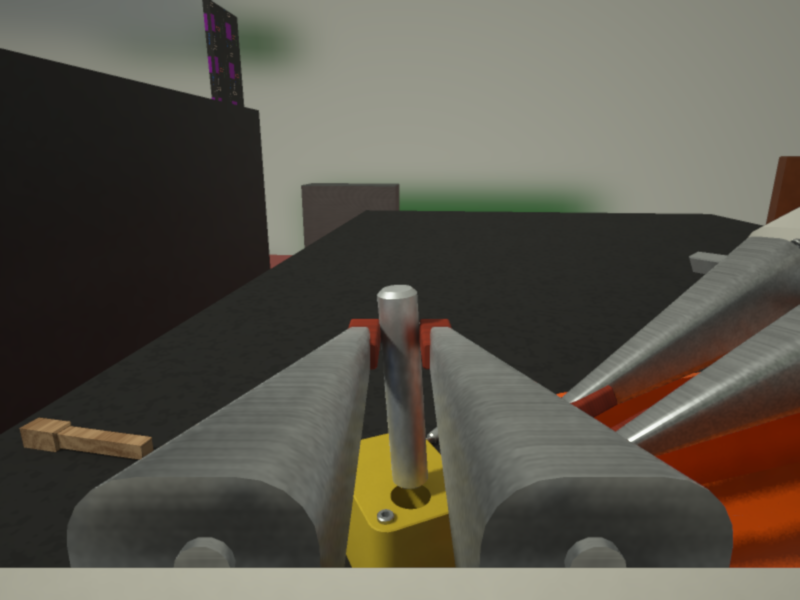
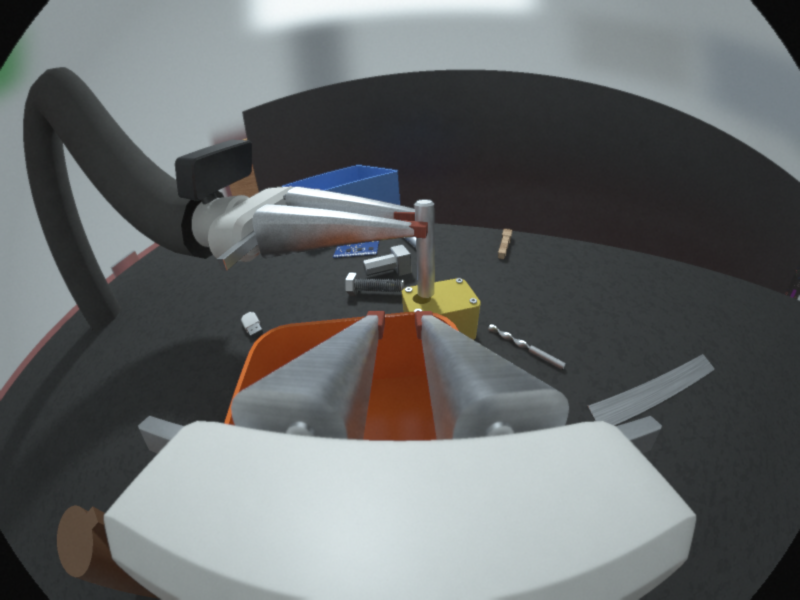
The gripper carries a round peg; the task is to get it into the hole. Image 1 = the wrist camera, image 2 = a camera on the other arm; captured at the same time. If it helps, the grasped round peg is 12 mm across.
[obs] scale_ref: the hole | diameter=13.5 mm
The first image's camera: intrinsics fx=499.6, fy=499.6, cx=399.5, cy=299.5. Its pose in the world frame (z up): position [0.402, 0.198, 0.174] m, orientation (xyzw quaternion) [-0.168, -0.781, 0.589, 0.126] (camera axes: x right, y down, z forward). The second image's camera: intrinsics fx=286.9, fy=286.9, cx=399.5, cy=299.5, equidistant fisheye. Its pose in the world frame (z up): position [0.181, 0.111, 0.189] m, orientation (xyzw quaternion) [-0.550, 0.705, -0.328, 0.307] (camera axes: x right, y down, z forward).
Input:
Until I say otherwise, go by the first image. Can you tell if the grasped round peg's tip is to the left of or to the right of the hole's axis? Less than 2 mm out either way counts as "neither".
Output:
neither
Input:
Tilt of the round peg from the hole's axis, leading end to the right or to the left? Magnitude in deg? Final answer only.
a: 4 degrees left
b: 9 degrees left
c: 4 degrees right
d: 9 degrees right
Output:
c
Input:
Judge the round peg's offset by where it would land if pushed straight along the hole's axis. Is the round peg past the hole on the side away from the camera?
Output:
Yes
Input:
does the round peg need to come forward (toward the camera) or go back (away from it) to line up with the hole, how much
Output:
forward, 3 mm
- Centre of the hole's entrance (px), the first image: [410, 495]
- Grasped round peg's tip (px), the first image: [410, 480]
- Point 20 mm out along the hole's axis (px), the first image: [410, 442]
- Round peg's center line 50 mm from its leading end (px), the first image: [400, 341]
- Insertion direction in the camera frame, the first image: [0.00, 0.96, 0.28]
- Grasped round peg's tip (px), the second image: [426, 294]
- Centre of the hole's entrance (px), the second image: [421, 298]
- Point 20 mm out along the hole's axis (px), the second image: [421, 274]
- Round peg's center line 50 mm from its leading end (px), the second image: [424, 227]
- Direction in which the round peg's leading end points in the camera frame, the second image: [0.06, 0.84, 0.54]
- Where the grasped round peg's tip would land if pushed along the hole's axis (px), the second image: [426, 298]
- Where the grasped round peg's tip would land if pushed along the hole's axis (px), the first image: [410, 489]
